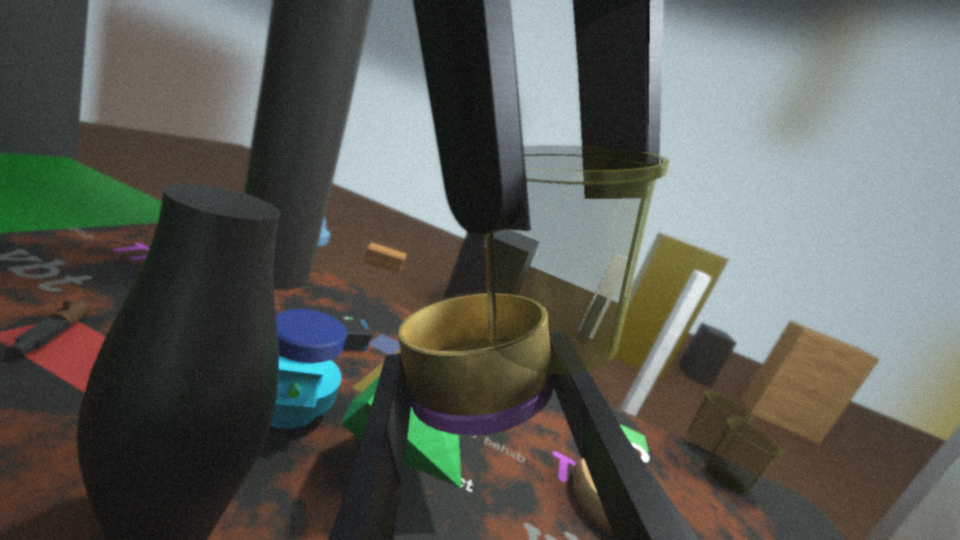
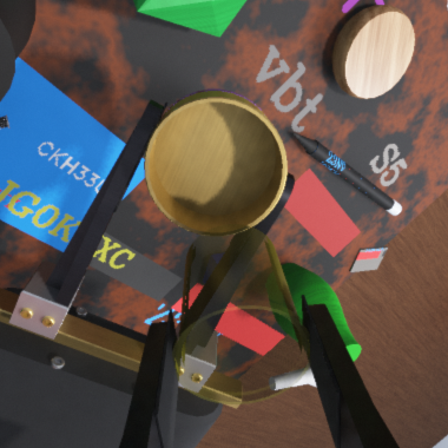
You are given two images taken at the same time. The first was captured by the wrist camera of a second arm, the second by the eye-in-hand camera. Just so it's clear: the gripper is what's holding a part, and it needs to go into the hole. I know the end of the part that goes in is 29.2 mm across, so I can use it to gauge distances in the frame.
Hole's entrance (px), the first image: (472, 318)
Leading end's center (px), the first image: (551, 334)
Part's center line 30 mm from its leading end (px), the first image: (563, 206)
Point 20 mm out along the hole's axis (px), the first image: (462, 251)
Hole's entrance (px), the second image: (216, 171)
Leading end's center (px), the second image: (231, 262)
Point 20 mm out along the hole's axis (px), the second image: (217, 190)
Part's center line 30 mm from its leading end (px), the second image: (240, 330)
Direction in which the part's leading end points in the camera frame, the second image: [-0.10, -0.55, 0.83]
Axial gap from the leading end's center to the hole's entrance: 2.9 mm
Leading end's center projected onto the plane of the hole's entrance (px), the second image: (231, 258)
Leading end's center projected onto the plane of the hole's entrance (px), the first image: (552, 345)

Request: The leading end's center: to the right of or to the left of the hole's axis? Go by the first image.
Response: Right

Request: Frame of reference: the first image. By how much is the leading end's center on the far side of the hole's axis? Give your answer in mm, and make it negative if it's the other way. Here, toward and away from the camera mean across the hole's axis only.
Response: -21.9

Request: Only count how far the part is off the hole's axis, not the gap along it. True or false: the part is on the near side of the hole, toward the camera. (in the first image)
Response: True

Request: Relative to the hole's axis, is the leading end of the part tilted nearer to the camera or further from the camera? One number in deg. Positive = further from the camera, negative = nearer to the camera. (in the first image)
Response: 8

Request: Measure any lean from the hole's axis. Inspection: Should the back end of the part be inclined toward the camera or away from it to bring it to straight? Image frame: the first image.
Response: The back end should be inclined 8° away from the camera.

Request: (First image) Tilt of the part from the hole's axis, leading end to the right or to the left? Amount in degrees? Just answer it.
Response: Left, 7°

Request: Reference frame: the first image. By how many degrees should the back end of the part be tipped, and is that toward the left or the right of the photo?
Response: 7°, toward the left.
